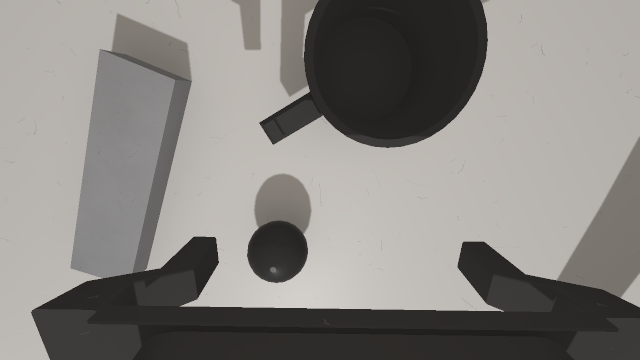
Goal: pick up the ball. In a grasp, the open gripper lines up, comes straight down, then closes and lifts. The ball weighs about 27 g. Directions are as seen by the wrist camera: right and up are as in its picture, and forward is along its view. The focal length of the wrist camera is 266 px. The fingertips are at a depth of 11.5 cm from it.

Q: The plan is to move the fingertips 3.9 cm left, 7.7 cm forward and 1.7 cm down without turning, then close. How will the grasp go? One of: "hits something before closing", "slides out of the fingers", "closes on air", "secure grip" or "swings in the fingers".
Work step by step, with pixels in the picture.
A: Open fingertips: (204, 246) and (349, 248)
Their height above the table: 2.4 cm
Way in: clear.
The fingers overlap it by 2.0 cm from their tips.
Width at the pads: 4.3 cm
Once gripped, the pads press on it about 10° from head-on.
Weight: about 27 g
Center of mass: (278, 250), 0.4 cm horizontally from the middle of where it's gripped
The pads can hold that.
Answer: secure grip
